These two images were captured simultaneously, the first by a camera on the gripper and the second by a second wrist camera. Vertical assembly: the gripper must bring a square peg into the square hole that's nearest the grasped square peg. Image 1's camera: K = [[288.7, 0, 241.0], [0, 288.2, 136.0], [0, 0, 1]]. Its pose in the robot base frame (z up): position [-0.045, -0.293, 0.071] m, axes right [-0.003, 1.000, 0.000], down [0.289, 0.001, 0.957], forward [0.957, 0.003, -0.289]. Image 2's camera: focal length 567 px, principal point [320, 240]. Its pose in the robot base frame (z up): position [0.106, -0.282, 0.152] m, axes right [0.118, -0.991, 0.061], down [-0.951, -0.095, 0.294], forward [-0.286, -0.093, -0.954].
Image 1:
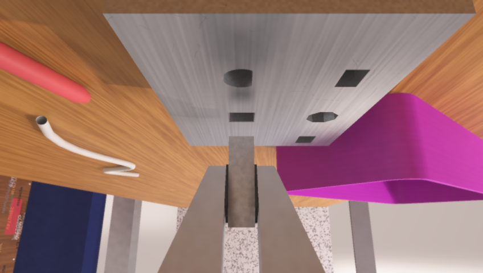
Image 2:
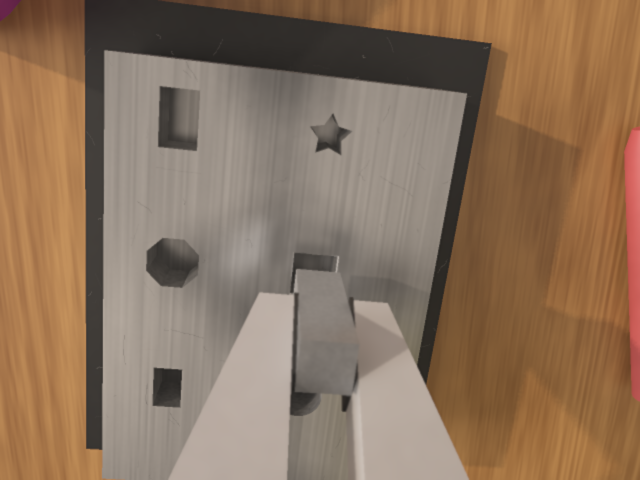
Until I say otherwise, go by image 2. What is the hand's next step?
It's lined up and straight, so push it straight in.

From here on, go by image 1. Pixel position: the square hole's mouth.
[241, 117]

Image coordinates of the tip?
[241, 139]

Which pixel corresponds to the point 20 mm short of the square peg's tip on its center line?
[241, 192]

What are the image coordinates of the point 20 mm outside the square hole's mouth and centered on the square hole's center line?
[241, 167]

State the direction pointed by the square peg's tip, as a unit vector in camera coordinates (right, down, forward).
[0.00, -0.96, 0.29]

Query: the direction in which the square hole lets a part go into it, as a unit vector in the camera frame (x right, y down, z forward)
[0.00, -0.96, 0.29]

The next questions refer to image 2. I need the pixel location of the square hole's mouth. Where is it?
[313, 275]

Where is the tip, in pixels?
[315, 291]

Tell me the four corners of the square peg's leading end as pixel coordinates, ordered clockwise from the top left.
[296, 268], [340, 272], [334, 312], [291, 309]

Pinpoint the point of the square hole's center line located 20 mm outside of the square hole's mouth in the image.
[318, 311]

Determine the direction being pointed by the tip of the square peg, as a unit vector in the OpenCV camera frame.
[-0.06, -0.29, 0.95]

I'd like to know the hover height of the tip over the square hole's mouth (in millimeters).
9.2

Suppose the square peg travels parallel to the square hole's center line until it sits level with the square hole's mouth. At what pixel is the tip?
[313, 275]

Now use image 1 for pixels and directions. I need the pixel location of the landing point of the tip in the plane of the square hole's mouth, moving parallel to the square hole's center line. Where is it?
[241, 117]

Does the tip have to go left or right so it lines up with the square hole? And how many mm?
0.0 mm
